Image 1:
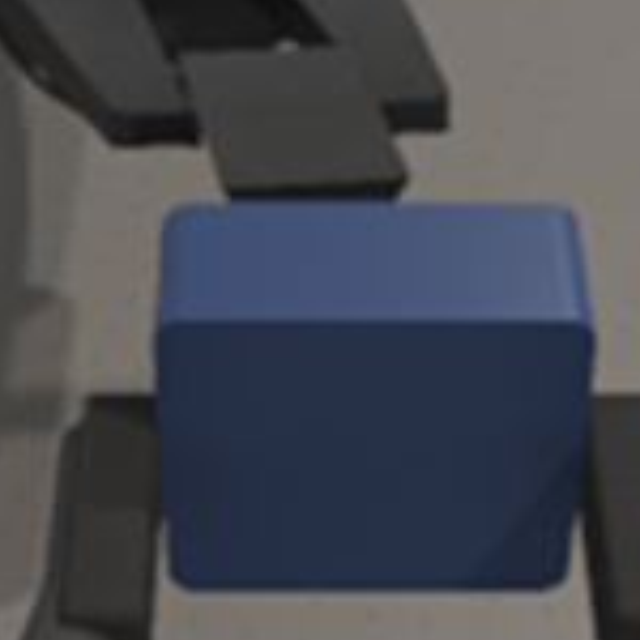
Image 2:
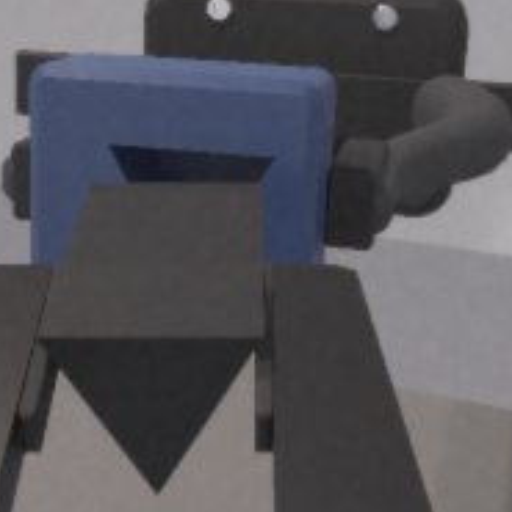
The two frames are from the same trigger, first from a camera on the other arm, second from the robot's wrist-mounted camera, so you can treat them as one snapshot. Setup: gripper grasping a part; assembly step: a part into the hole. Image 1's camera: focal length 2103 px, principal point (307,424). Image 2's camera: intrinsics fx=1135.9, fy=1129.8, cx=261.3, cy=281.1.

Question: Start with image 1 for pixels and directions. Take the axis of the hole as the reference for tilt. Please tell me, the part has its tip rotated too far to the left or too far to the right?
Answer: Too far to the right.
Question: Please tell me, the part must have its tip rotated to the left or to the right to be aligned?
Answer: To the left.
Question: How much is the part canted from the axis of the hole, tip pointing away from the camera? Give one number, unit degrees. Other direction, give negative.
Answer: -10.6
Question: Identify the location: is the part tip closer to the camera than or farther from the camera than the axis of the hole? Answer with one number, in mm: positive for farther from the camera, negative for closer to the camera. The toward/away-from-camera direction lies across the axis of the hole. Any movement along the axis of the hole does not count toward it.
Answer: 0.1
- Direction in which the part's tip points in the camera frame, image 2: [0.00, -0.45, 0.89]
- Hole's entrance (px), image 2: (189,199)
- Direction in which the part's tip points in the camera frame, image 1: [0.17, 0.52, -0.84]
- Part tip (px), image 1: (315,233)
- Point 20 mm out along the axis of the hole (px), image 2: (143,240)
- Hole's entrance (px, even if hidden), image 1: (338,326)
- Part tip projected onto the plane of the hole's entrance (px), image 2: (205,201)
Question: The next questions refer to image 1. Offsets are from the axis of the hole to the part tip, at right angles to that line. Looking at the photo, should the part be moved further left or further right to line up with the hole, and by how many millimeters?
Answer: Further right, 1.9 mm
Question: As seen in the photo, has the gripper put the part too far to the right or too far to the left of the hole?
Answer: It has put it too far to the left.
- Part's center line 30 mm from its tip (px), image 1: (265,101)
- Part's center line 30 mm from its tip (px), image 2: (153,384)
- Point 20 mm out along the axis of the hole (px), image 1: (335,186)
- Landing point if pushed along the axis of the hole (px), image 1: (316,327)
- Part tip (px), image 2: (178,227)
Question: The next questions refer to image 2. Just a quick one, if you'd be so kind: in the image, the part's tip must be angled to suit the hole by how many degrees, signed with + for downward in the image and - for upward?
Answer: +11.1°
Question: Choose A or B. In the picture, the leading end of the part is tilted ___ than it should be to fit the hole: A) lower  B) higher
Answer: B
